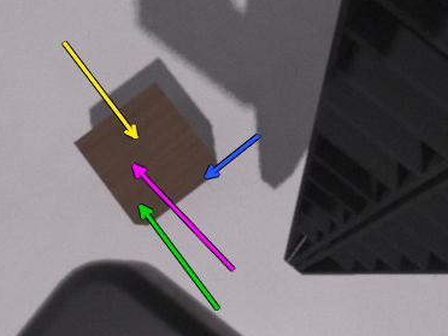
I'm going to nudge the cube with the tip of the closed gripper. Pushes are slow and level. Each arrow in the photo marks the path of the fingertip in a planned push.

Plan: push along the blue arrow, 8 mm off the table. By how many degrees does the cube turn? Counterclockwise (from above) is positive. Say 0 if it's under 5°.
-17
